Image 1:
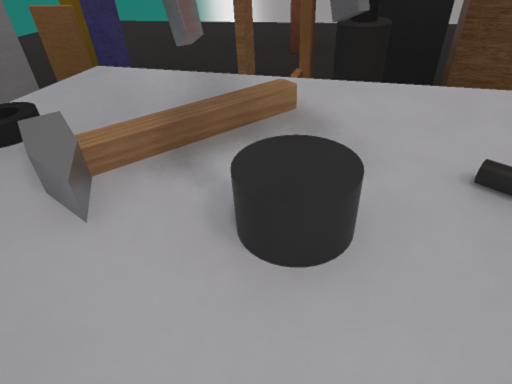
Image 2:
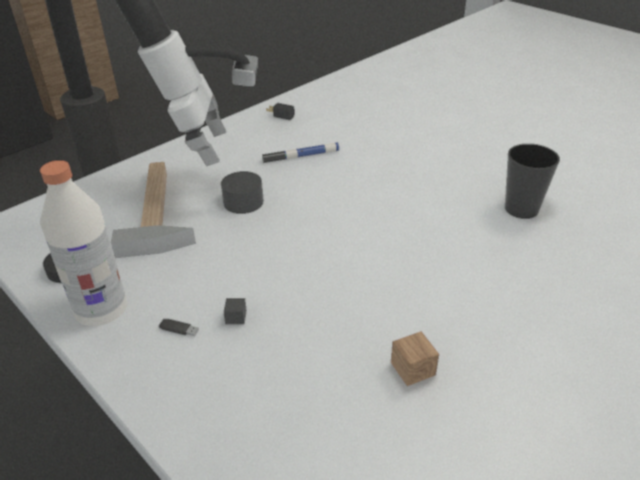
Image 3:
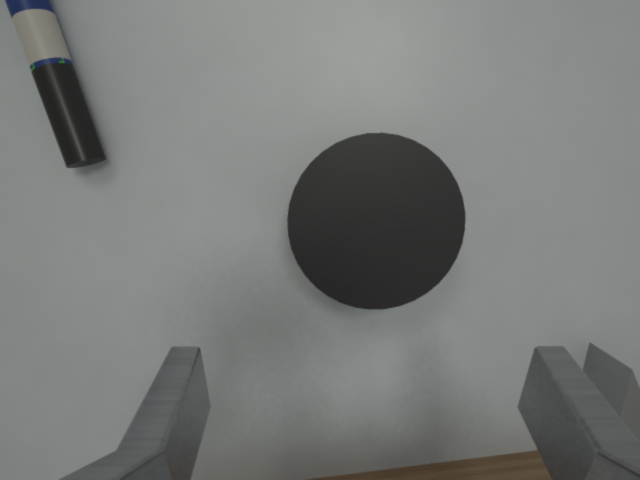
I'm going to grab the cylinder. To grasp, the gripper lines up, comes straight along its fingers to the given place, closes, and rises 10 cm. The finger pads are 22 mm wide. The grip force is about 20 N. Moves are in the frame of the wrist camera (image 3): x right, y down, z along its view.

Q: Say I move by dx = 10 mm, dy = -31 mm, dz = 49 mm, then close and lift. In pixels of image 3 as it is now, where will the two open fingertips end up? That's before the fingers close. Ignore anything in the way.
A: (267, 252) and (489, 251)

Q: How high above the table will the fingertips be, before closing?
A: 42 mm

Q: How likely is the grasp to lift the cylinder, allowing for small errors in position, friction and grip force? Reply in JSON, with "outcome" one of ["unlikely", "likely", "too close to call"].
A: {"outcome": "unlikely"}

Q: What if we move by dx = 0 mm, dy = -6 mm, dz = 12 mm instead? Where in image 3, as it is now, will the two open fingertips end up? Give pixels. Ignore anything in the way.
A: (217, 344) and (505, 343)

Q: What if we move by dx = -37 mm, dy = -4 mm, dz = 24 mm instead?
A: (103, 342) and (367, 342)

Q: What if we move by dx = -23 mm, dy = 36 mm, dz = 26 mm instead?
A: (153, 468) and (413, 469)

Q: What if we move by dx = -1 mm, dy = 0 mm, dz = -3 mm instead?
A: (200, 383) and (528, 383)

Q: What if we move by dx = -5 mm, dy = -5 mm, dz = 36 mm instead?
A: (218, 329) and (459, 329)

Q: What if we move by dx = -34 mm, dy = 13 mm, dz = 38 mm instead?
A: (134, 383) and (373, 383)

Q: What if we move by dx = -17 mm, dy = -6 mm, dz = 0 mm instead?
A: (140, 355) and (459, 355)

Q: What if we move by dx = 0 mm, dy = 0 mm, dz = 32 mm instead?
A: (232, 348) and (481, 348)
